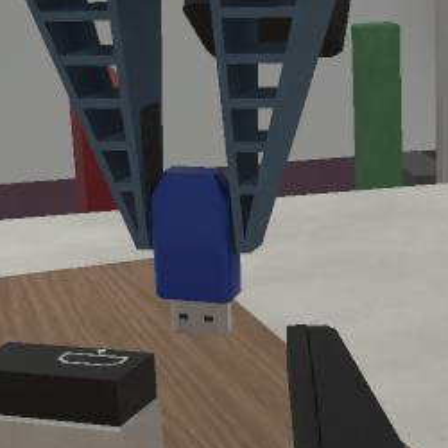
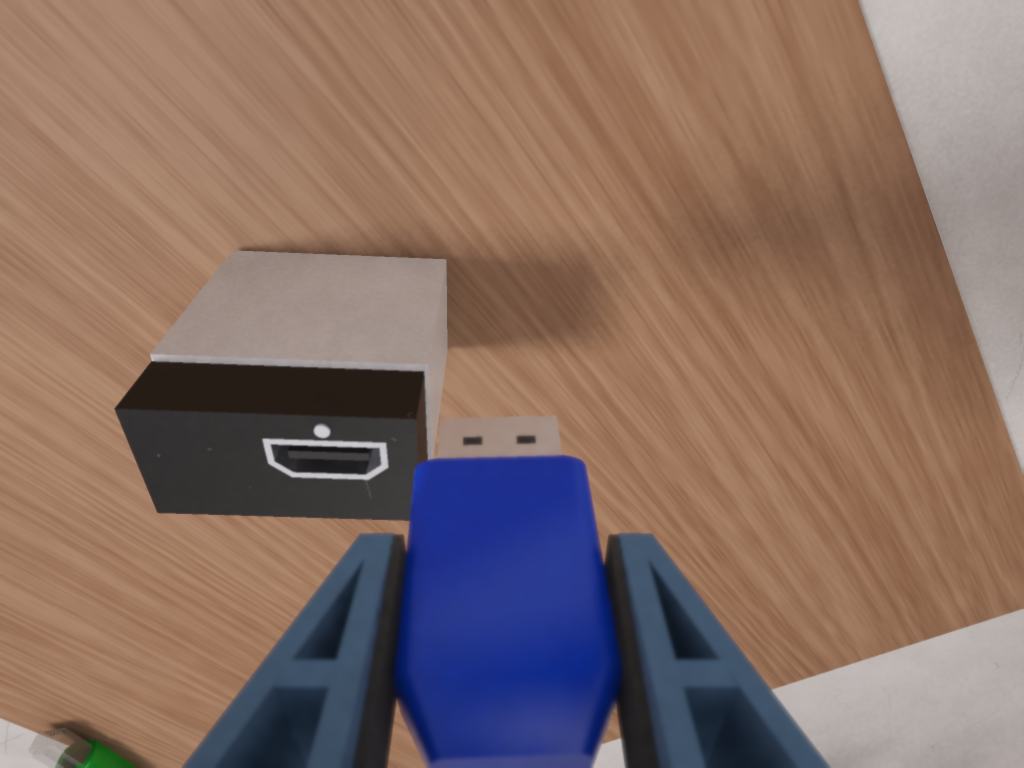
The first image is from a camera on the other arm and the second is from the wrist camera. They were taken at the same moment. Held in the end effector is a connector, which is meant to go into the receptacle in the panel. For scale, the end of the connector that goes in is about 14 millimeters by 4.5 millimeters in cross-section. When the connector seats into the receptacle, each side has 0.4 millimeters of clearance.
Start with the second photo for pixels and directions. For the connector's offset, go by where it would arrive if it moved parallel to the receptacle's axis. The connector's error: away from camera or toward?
Toward the camera.
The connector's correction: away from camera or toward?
Away from the camera.
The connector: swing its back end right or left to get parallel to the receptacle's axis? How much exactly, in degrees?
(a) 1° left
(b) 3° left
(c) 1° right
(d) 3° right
b
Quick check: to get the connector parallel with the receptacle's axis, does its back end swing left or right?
Left
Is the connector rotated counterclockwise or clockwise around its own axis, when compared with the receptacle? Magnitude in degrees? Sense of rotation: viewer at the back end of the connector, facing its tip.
Counterclockwise, 3°
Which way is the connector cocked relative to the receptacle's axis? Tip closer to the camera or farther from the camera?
Closer
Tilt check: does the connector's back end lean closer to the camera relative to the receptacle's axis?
No
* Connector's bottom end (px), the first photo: (200, 331)
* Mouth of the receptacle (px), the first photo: (90, 359)
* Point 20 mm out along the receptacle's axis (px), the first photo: (83, 276)
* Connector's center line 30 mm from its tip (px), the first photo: (194, 206)
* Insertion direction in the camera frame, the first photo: [0.05, 0.96, 0.29]
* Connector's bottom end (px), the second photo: (498, 429)
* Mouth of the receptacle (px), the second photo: (327, 459)
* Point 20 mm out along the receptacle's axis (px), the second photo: (288, 581)
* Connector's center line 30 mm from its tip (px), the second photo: (507, 666)
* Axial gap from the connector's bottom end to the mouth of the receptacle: 5.0 mm
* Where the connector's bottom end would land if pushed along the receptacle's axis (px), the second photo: (498, 404)
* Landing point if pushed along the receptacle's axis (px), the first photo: (201, 352)
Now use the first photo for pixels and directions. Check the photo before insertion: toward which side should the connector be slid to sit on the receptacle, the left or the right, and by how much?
The left, 25.7 mm
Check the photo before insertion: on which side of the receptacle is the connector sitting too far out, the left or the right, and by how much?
The right, 25.7 mm
